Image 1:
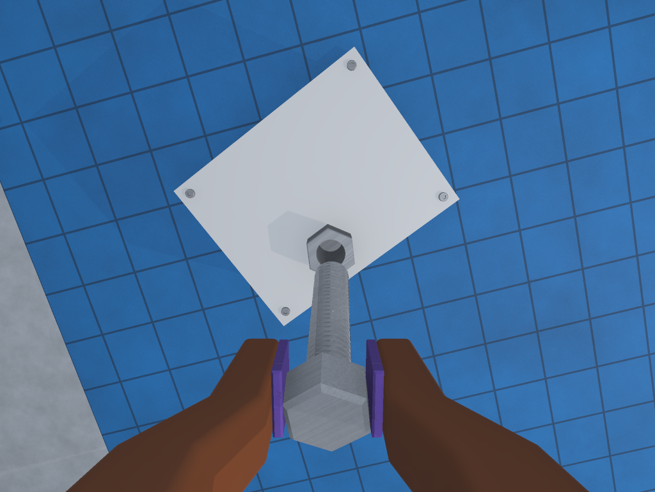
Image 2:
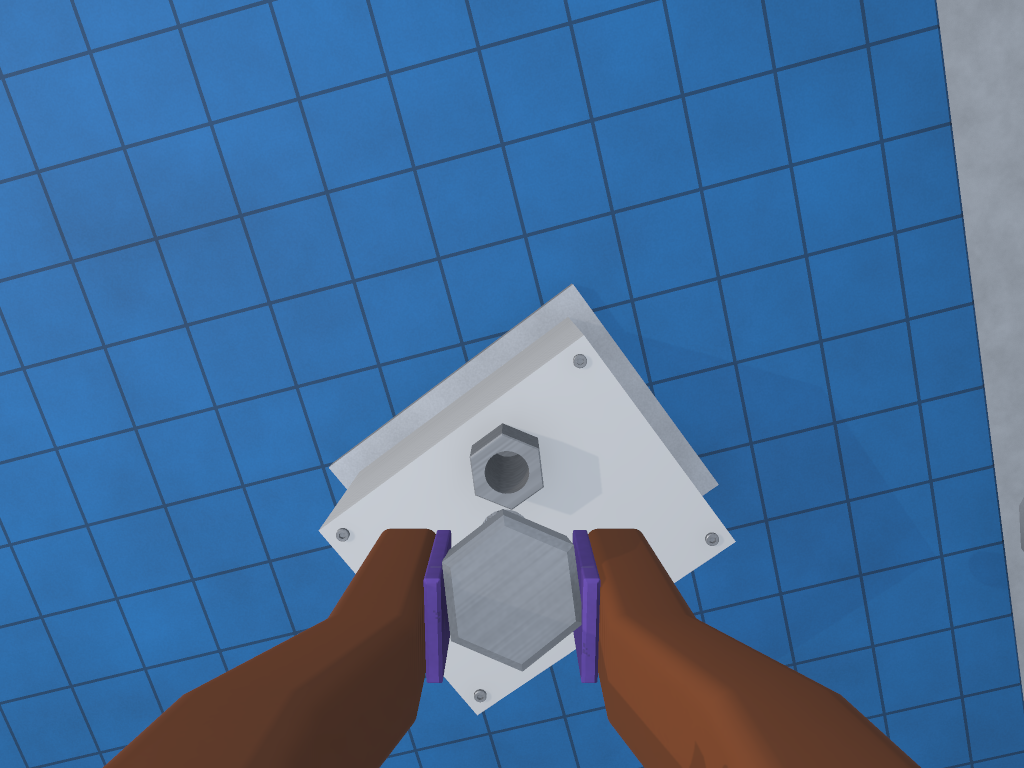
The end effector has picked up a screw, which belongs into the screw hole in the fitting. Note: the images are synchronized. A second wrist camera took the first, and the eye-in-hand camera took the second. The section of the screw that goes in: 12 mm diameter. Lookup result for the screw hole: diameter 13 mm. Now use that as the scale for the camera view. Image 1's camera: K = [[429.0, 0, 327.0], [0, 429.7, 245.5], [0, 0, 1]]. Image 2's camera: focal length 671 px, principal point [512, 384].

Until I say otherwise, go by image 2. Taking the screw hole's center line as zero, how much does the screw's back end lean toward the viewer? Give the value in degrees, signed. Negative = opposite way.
16
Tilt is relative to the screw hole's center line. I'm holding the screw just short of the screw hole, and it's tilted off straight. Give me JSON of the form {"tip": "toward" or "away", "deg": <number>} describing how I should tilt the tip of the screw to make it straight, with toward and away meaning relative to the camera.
{"tip": "toward", "deg": 16}
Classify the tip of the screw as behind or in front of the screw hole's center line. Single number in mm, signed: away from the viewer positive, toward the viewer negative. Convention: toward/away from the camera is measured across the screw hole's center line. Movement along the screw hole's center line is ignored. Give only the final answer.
1
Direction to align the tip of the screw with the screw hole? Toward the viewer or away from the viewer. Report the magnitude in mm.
1 mm toward
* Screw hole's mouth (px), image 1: [330, 253]
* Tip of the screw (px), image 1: [331, 275]
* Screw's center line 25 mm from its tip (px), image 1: [330, 319]
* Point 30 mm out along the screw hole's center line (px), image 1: [331, 270]
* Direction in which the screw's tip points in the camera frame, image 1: [0.03, -0.46, 0.89]
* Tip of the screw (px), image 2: [505, 534]
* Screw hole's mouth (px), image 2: [506, 472]
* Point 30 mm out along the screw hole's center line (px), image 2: [506, 511]
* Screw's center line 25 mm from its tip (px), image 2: [507, 551]
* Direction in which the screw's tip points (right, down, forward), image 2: [-0.03, 0.09, 1.00]
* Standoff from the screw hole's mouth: 41 mm
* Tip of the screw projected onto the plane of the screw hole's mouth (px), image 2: [506, 476]
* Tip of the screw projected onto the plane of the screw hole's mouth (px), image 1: [330, 251]
